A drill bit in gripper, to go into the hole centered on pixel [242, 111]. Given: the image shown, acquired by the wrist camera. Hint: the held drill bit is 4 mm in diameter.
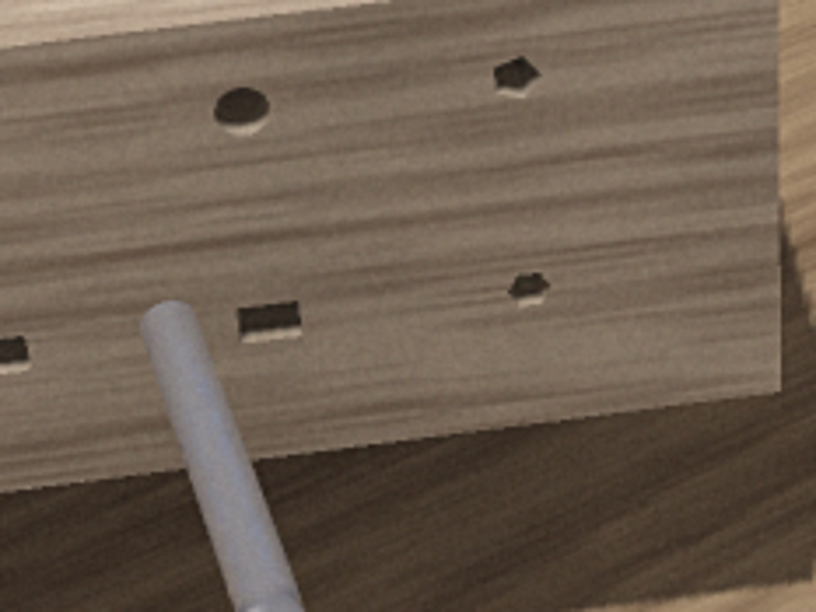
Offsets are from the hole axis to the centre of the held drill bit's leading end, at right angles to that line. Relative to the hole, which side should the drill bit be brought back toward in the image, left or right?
Right

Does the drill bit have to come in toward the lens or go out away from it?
in

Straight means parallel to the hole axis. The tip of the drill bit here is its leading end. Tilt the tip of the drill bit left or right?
Right

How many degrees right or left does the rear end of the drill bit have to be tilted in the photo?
11.1° left.

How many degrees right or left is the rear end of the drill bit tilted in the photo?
11.1° right.
